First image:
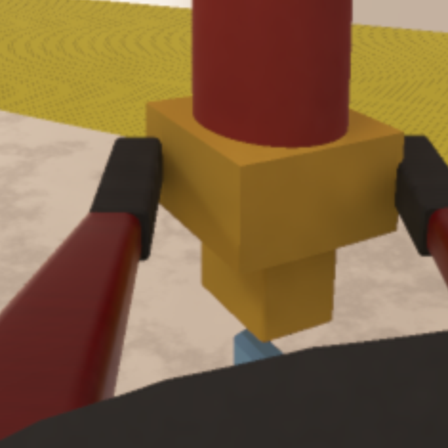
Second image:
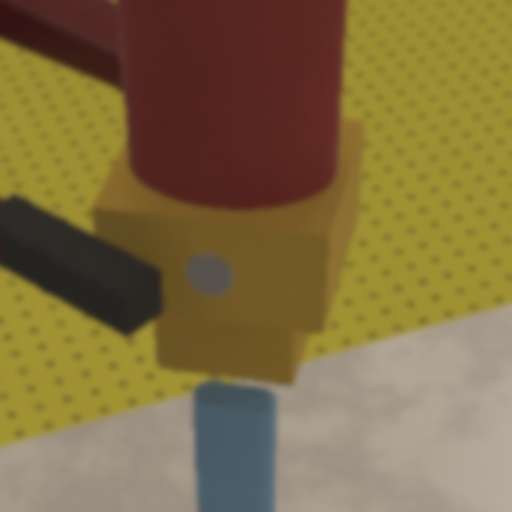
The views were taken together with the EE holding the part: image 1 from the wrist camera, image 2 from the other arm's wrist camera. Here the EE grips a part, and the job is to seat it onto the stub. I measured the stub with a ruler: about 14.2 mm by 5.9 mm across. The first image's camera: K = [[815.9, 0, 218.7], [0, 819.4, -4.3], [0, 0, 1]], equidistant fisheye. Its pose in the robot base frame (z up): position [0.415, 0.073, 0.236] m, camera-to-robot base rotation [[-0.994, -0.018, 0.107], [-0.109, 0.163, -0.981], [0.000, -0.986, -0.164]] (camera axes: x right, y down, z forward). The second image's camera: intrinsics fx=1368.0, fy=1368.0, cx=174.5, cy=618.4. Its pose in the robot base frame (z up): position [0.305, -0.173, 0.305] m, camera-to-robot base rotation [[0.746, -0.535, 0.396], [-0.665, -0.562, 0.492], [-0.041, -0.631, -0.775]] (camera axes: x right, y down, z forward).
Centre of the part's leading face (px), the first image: [264, 302]
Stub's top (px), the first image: [261, 343]
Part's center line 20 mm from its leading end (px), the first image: [266, 196]
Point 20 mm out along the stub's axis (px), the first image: [264, 243]
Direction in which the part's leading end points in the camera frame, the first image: [0.00, 0.99, 0.16]
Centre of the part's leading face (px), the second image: [233, 350]
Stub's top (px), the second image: [234, 389]
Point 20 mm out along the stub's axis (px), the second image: [233, 289]
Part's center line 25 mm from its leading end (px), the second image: [232, 215]
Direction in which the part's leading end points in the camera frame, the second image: [0.04, 0.63, 0.78]
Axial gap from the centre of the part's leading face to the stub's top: 8.4 mm
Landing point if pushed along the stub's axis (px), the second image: [234, 390]
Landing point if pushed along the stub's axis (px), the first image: [263, 343]
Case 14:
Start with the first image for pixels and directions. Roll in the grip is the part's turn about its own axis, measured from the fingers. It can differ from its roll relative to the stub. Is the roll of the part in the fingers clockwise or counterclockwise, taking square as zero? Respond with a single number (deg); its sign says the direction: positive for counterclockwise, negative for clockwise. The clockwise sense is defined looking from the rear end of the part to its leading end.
27.4
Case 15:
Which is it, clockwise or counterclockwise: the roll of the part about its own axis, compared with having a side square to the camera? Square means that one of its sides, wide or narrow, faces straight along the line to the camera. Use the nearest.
Counterclockwise
